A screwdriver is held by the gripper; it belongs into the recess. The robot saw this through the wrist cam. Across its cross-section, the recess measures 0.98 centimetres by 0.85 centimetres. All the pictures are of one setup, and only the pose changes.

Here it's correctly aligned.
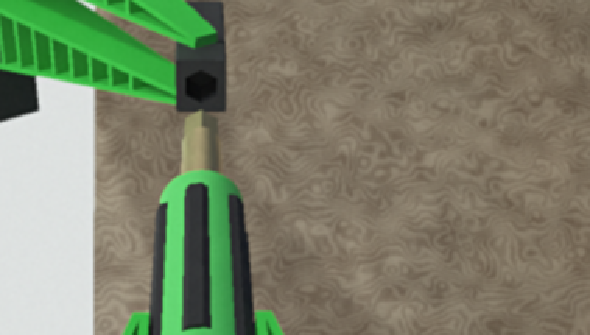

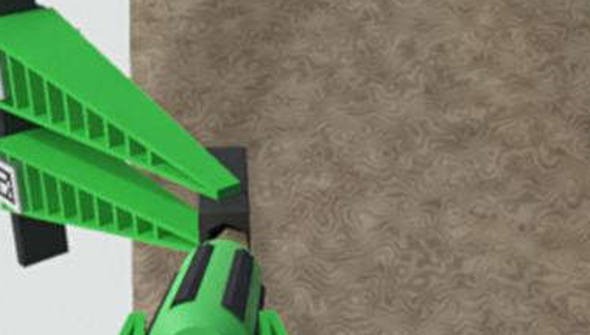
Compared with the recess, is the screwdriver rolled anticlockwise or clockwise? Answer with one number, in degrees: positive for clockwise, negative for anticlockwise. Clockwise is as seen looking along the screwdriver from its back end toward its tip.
-12
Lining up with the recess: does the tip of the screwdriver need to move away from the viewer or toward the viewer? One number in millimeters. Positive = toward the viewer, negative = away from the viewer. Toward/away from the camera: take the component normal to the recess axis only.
+0.9
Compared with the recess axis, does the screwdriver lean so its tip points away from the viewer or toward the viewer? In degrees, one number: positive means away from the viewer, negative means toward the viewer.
+16
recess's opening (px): (224, 238)
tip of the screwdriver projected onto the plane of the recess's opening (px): (231, 241)

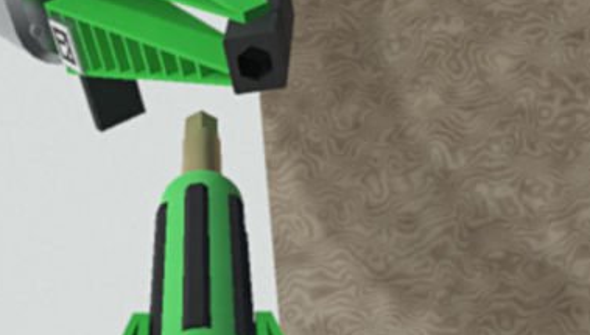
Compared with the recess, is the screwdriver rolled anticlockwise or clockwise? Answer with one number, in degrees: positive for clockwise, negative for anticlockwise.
+13
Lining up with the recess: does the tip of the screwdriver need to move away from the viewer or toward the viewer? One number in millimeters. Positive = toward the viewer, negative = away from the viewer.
+16.4
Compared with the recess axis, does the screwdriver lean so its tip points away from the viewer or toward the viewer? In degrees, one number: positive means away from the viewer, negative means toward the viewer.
+3
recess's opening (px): (255, 64)
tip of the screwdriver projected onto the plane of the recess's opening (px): (204, 113)

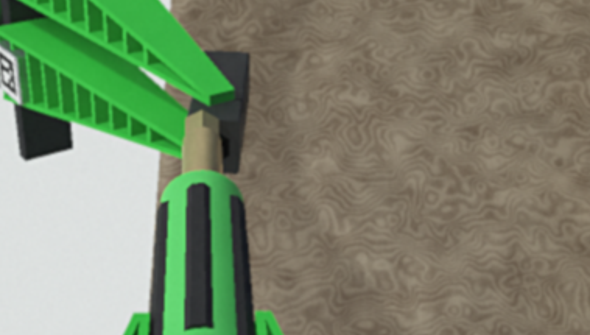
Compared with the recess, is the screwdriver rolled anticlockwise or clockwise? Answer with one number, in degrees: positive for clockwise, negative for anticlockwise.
+2
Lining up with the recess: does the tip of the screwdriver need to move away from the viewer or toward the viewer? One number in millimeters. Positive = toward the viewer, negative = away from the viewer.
-5.5
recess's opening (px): (212, 146)
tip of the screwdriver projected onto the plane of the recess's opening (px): (202, 124)

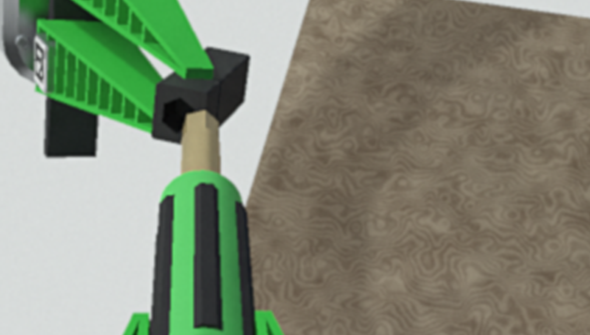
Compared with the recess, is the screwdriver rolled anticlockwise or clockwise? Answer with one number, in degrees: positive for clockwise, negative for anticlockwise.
+9
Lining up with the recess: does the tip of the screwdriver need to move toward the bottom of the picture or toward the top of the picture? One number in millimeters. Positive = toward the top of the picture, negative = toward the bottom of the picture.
+0.8
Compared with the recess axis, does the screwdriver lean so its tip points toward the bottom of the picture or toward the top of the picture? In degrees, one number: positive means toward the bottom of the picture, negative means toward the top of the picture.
-10
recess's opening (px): (178, 116)
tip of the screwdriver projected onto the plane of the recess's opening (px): (206, 120)

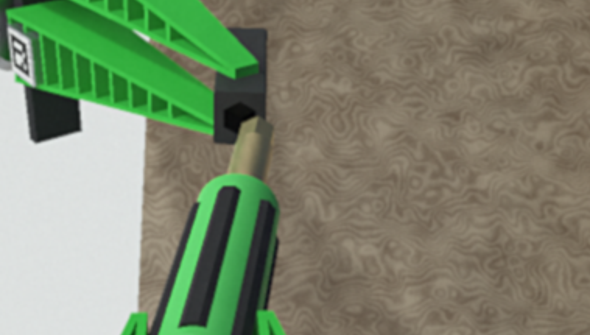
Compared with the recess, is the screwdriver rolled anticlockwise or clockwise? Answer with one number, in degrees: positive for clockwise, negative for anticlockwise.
0
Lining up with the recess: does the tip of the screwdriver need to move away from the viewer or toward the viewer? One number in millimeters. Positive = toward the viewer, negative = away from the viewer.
-1.8
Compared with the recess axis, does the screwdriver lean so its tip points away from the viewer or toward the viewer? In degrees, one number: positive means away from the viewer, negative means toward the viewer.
0
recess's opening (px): (239, 118)
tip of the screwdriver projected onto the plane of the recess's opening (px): (258, 113)

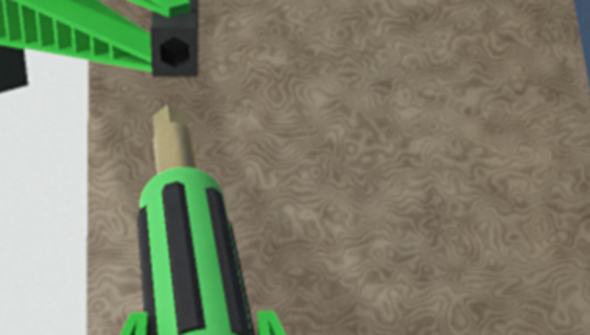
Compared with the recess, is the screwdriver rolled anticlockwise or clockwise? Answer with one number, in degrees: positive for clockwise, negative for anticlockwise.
-8
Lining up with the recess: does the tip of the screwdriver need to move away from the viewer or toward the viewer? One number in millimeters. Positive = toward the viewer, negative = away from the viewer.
-2.1
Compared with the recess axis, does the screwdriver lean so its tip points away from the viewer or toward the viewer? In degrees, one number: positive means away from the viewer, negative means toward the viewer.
-1
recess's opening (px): (174, 52)
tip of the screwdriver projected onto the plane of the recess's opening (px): (173, 45)

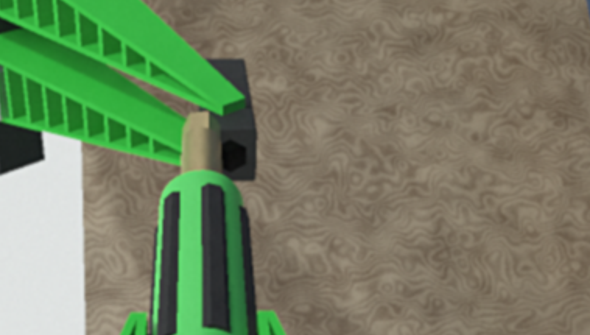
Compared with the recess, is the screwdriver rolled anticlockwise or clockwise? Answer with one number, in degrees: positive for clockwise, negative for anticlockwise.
+23
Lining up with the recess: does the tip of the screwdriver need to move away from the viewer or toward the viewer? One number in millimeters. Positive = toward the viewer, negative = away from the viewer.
-10.3
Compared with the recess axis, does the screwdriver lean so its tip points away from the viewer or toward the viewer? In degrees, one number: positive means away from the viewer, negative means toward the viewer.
+1
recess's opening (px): (230, 156)
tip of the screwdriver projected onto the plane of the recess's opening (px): (201, 122)
